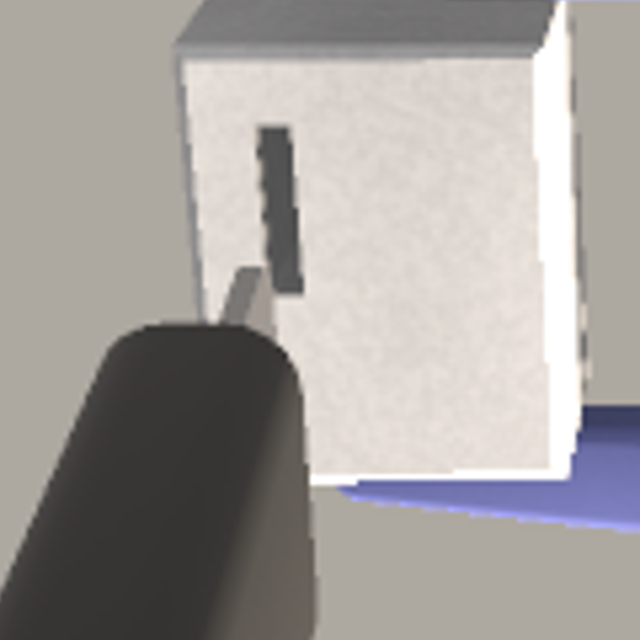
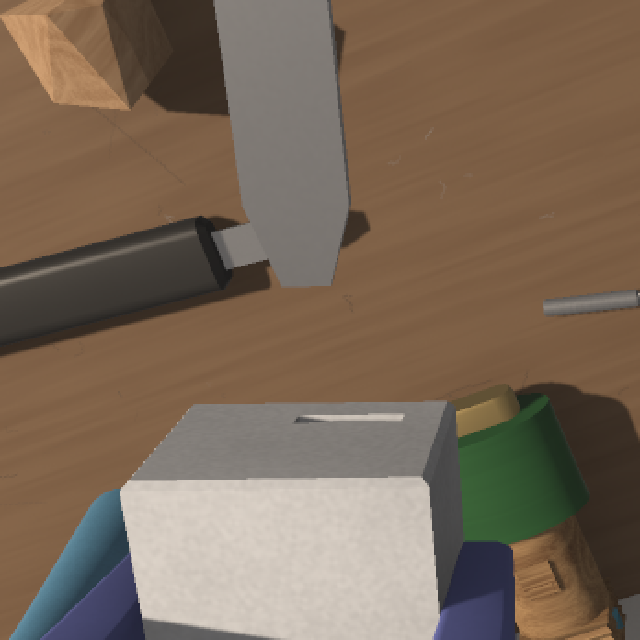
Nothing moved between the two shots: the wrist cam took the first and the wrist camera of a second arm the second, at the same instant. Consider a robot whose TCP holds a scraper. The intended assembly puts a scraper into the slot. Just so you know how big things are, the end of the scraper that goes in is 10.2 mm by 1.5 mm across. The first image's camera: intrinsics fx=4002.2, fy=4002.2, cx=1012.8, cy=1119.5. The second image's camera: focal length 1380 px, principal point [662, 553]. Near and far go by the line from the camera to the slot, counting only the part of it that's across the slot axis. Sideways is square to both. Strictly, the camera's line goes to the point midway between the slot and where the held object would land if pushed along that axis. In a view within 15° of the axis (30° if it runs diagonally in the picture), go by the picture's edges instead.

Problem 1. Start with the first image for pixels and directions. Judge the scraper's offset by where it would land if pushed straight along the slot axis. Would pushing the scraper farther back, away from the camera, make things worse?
Yes
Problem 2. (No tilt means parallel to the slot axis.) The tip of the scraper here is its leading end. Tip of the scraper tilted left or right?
Left
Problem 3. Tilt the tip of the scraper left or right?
Right
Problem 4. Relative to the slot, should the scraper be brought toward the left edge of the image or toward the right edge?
It should be brought toward the left edge.
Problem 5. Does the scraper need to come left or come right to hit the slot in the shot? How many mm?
Left, 2.2 mm
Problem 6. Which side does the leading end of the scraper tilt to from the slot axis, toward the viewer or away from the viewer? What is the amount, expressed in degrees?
1.3° away
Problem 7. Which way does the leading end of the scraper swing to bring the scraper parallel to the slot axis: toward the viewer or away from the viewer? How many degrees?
1.3° toward
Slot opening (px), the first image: [278, 211]
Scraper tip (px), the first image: [269, 314]
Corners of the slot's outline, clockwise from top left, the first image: [252, 125], [290, 125], [304, 296], [267, 296]
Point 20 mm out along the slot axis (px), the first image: [234, 297]
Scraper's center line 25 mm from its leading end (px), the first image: [228, 439]
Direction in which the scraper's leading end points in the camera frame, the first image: [-0.07, -0.46, 0.89]
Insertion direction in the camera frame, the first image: [-0.03, -0.46, 0.89]
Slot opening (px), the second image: [349, 418]
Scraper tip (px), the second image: [306, 285]
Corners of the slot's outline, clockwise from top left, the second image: [298, 415], [404, 414], [401, 421], [293, 423]
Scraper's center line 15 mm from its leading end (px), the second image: [288, 129]
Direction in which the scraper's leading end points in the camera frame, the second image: [0.00, 0.89, 0.46]
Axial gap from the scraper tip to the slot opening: 14.4 mm
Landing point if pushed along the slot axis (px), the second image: [322, 422]
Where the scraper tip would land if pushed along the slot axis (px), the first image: [298, 251]
